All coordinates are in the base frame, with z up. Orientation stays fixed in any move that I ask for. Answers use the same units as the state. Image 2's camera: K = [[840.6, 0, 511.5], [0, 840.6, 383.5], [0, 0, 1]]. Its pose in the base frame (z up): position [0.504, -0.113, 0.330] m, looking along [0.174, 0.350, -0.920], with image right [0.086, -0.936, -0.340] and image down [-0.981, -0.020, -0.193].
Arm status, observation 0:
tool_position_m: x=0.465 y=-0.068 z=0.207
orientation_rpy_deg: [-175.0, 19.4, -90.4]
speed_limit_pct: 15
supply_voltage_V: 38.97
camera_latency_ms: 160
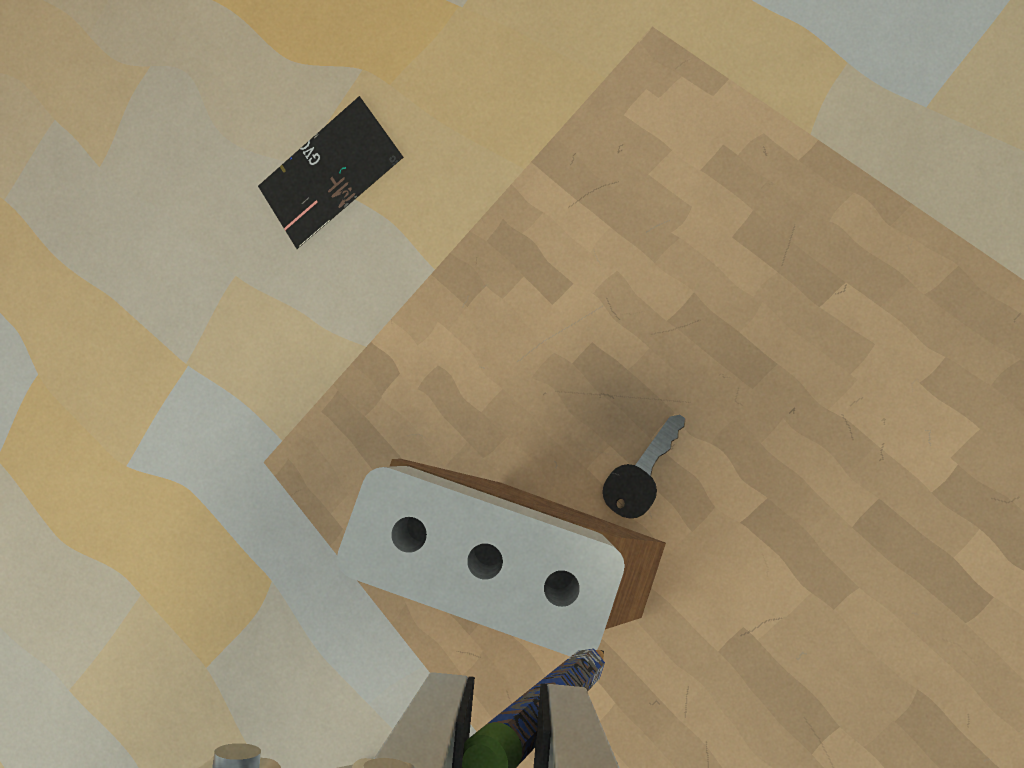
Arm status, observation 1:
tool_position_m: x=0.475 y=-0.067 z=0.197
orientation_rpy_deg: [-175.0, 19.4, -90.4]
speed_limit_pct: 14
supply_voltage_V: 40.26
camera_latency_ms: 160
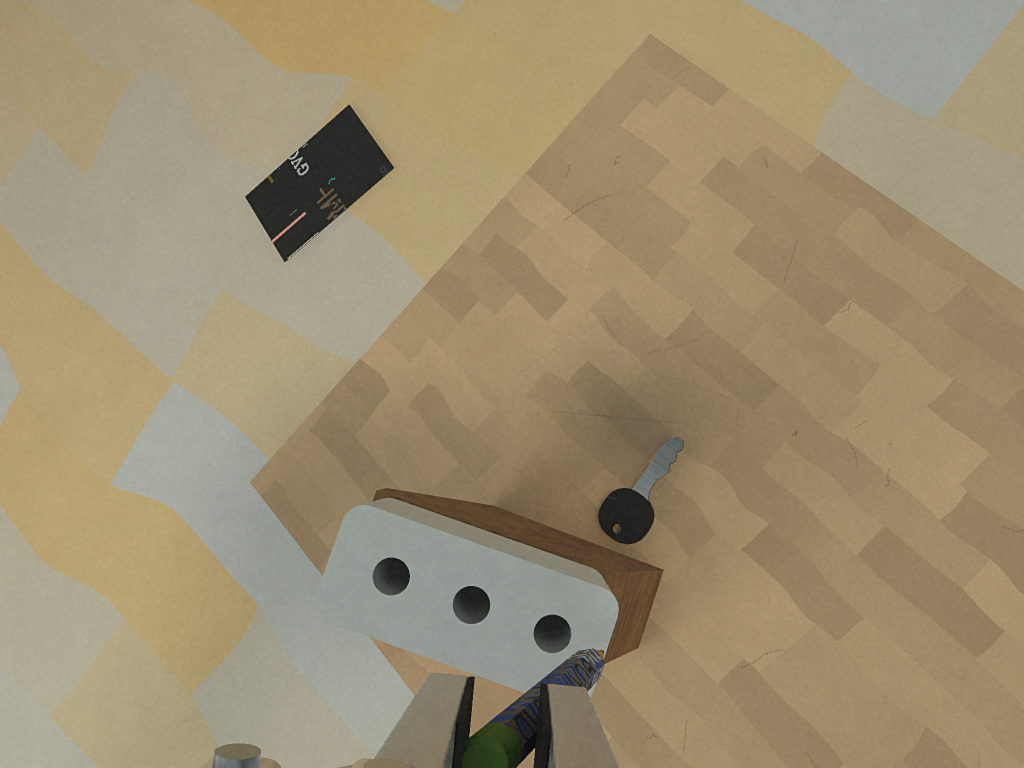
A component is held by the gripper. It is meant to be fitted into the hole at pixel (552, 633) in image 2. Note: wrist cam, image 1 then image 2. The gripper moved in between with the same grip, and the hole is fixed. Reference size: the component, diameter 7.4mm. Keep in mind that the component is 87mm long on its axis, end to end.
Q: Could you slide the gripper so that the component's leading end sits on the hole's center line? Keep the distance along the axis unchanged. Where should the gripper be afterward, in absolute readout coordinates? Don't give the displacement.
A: x=0.477 y=-0.056 z=0.201

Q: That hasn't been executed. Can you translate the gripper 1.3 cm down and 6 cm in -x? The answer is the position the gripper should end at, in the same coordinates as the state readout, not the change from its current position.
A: x=0.415 y=-0.067 z=0.184

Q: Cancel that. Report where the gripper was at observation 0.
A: x=0.465 y=-0.068 z=0.207
